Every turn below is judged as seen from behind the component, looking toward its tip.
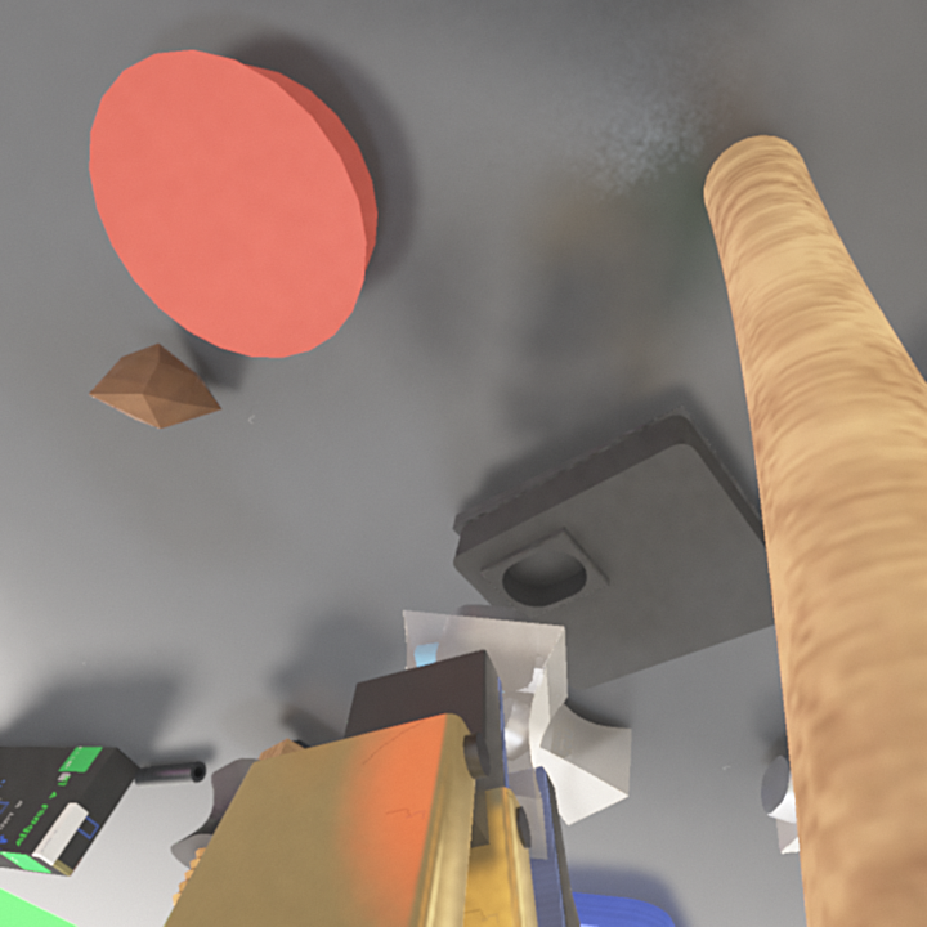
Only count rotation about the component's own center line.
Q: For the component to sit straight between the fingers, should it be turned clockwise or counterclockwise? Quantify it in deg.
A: counterclockwise, 14°
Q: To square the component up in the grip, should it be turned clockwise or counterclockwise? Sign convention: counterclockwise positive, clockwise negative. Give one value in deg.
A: 14
